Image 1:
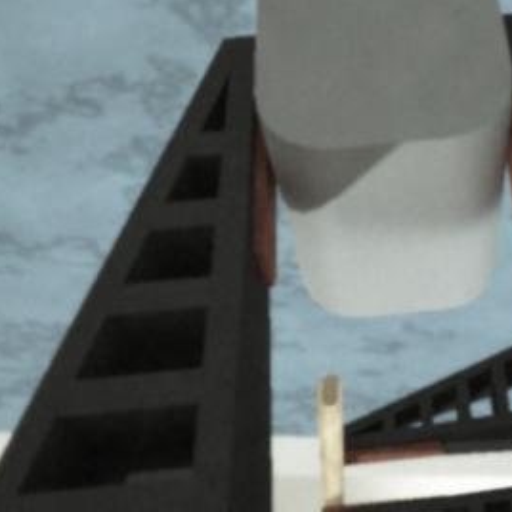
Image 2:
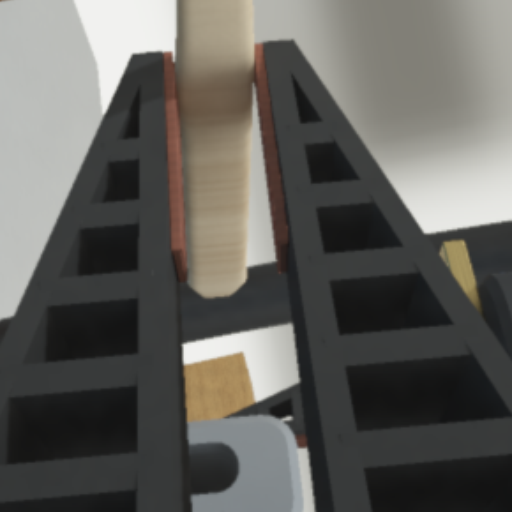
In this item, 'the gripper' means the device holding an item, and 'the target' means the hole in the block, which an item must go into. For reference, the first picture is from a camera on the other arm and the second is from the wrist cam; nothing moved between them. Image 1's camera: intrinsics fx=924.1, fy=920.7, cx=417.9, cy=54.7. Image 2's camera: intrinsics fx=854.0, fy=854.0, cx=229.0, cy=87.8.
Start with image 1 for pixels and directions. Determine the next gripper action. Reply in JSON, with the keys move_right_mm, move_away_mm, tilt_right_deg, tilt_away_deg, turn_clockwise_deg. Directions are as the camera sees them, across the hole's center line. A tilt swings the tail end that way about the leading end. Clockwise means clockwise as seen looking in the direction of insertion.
{"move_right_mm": 13.5, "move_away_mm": 5.4, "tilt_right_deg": 5, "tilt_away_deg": 3, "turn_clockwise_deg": 2}
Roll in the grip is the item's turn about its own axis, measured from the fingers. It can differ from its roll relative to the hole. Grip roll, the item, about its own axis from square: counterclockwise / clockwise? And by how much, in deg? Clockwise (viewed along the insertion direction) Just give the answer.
1.9° counterclockwise
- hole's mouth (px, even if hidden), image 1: [378, 181]
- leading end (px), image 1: [329, 390]
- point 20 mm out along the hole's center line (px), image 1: [385, 249]
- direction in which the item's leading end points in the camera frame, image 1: [0.05, -0.68, -0.73]
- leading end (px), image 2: [216, 289]
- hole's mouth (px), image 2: [202, 468]
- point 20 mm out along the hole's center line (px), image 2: [195, 440]
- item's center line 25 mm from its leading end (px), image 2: [216, 201]
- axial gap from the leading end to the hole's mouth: 58.2 mm
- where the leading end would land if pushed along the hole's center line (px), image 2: [231, 404]
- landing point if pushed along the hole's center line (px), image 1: [286, 235]
